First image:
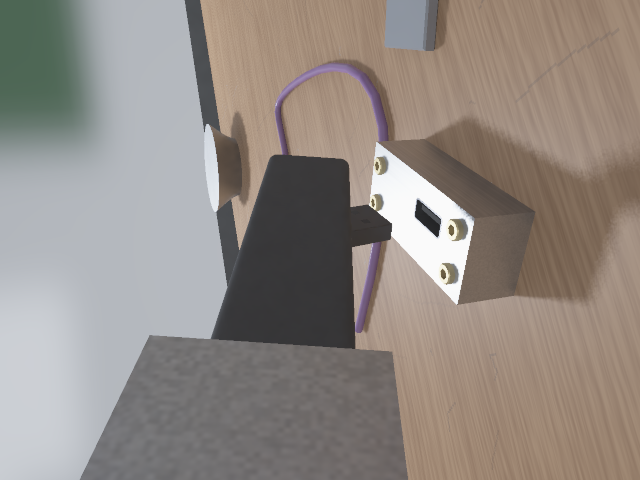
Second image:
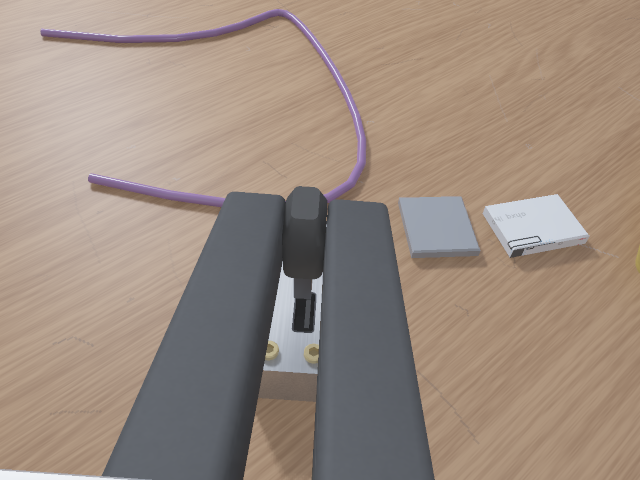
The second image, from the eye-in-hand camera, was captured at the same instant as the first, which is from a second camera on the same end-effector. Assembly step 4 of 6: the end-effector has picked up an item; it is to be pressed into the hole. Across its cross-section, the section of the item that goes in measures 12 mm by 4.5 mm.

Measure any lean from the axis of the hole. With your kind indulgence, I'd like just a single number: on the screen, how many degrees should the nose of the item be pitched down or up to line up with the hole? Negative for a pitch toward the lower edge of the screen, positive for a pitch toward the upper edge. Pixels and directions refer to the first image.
-4°
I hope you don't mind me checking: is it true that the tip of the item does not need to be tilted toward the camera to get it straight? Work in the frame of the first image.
No
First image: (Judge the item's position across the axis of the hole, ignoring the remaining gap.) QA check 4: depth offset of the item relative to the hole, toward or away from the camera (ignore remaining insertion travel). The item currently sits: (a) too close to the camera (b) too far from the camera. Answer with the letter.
b
